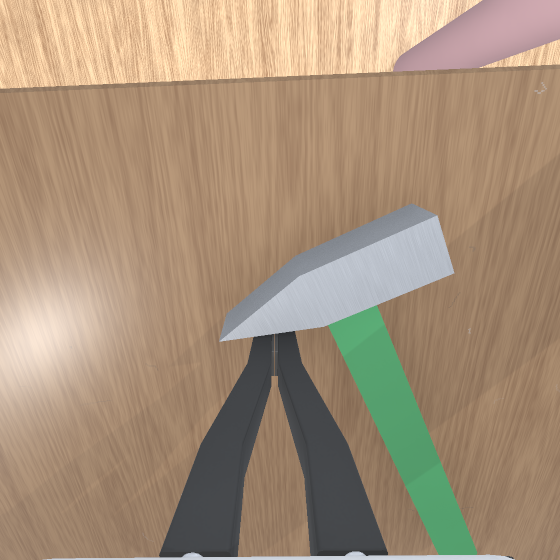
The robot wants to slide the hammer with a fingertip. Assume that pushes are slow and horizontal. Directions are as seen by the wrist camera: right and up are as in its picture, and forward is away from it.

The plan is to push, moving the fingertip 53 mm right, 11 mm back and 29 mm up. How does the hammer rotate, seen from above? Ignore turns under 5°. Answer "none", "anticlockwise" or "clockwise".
none

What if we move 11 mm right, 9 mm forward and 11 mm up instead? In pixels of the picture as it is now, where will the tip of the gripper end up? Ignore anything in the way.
(295, 315)

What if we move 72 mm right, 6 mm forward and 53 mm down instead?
(407, 434)

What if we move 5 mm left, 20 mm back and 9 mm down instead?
(263, 366)
